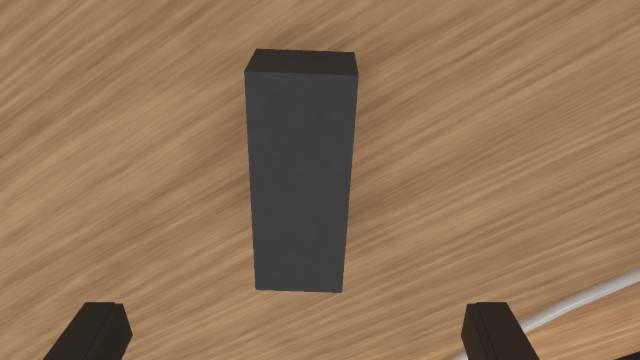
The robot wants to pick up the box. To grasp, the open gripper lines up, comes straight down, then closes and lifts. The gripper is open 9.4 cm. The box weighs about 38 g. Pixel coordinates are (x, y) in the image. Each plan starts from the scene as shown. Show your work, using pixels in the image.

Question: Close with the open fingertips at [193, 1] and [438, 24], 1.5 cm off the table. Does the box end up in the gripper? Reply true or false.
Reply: Way in: clear.
Between the pads: nothing. They close 1.1 cm to the side of it.
Answer: false

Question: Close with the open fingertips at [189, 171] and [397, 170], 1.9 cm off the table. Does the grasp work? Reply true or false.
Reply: Way in: clear.
The fingers overlap it by 1.4 cm from their tips.
Width at the pads: 4.2 cm
Once gripped, the pads press on it head-on.
Weight: about 38 g
Center of mass: [301, 178], 0.5 cm horizontally from the middle of where it's gripped
The pads can hold that.
Answer: true

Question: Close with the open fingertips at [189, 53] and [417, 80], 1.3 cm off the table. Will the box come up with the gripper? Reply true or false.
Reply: Way in: clear.
The fingers overlap it by 2.0 cm from their tips.
Width at the pads: 4.2 cm
Once gripped, the pads press on it head-on.
Weight: about 38 g
Center of mass: [301, 178], 5.2 cm horizontally from the middle of where it's gripped
The pads can hold that.
Answer: true

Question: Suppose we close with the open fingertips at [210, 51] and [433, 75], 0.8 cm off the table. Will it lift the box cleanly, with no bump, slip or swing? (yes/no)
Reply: Way in: clear.
The fingers overlap it by 2.5 cm from their tips.
Width at the pads: 4.2 cm
Once gripped, the pads press on it head-on.
Weight: about 38 g
Center of mass: [301, 178], 5.2 cm horizontally from the middle of where it's gripped
The pads can hold that.
Answer: yes

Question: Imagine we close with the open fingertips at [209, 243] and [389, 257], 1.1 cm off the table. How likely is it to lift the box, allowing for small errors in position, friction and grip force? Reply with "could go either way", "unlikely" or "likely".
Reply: Way in: clear.
The fingers overlap it by 2.2 cm from their tips.
Width at the pads: 4.2 cm
Once gripped, the pads press on it head-on.
Weight: about 38 g
Center of mass: [301, 178], 4.7 cm horizontally from the middle of where it's gripped
The pads can hold that.
Answer: likely

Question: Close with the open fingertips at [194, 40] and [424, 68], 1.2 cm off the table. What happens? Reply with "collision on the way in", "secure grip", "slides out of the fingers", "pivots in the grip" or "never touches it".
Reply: Way in: clear.
The fingers overlap it by 2.1 cm from their tips.
Width at the pads: 4.2 cm
Once gripped, the pads press on it head-on.
Weight: about 38 g
Center of mass: [301, 178], 5.4 cm horizontally from the middle of where it's gripped
The pads can hold that.
Answer: secure grip

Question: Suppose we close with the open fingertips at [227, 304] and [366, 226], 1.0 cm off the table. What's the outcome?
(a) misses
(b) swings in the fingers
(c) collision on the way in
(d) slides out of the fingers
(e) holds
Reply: Way in: clear.
The fingers overlap it by 2.3 cm from their tips.
They meet a corner or a slope.
That's too steep for friction to hold.
Answer: d

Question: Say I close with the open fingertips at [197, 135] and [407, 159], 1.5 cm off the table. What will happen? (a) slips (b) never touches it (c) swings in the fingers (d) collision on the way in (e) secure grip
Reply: Way in: clear.
The fingers overlap it by 1.8 cm from their tips.
Width at the pads: 4.3 cm
Once gripped, the pads press on it about 5° from head-on.
Weight: about 38 g
Center of mass: [301, 178], 1.5 cm horizontally from the middle of where it's gripped
The pads can hold that.
Answer: e
